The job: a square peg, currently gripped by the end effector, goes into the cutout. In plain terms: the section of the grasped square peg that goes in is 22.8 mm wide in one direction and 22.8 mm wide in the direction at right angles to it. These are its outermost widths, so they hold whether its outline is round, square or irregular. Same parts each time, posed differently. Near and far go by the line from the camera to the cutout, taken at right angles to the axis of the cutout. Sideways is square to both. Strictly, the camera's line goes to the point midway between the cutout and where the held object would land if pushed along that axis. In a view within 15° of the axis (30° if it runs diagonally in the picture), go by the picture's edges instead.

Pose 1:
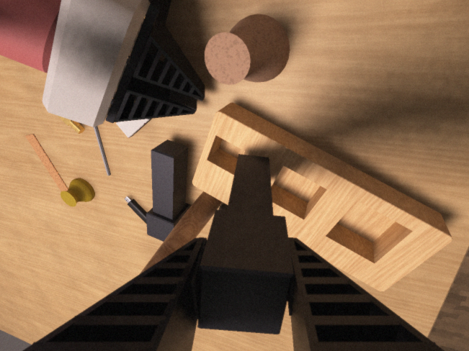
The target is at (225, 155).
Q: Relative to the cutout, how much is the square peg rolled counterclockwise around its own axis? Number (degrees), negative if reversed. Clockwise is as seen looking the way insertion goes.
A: +17.1
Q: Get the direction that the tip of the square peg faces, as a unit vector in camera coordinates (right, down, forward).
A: [0.00, -0.37, 0.93]
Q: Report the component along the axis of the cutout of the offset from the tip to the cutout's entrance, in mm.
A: 5 mm

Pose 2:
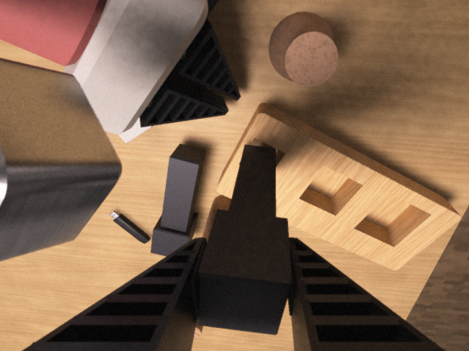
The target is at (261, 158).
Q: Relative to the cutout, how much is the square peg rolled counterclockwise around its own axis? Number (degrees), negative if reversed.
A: +20.7
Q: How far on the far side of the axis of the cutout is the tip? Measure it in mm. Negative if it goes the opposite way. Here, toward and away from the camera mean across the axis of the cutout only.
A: -1
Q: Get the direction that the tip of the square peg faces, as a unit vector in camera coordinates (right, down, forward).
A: [0.05, -0.46, 0.89]
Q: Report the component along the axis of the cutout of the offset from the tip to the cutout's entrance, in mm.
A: 2 mm

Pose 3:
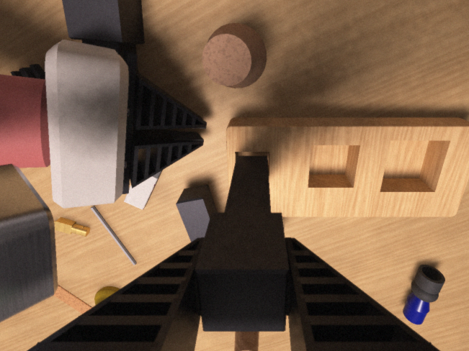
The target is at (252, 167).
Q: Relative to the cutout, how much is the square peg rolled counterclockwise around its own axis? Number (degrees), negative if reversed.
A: 0.0
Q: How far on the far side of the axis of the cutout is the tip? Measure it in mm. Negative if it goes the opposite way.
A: 0
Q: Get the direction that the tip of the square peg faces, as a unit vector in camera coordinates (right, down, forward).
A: [0.00, -0.37, 0.93]
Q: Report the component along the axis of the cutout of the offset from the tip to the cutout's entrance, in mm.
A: 2 mm

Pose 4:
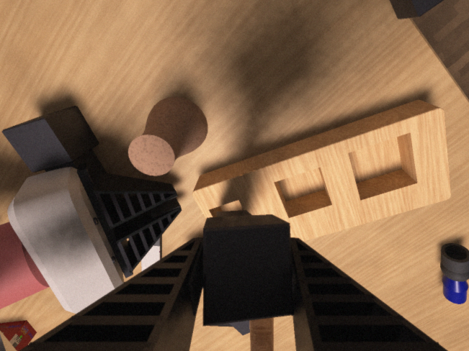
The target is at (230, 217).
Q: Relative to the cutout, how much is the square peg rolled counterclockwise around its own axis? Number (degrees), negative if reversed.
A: -22.1
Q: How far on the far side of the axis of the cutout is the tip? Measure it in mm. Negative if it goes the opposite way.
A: 0
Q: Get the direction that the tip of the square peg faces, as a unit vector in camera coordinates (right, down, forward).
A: [-0.17, 0.15, 0.97]
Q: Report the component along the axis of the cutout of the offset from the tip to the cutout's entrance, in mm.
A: 9 mm

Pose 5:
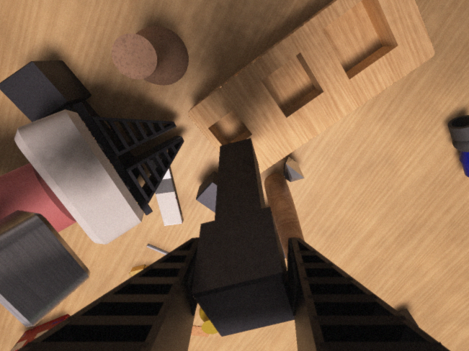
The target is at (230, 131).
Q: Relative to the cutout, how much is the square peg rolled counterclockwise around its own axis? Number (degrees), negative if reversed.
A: -21.0
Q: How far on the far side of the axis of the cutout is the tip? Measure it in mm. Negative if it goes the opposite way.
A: +9
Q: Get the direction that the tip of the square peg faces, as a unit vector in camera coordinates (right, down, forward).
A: [-0.10, -0.51, 0.86]
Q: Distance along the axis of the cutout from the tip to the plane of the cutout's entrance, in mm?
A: Unclear from this far: roughly 21 to 43 mm. A closer look would help.
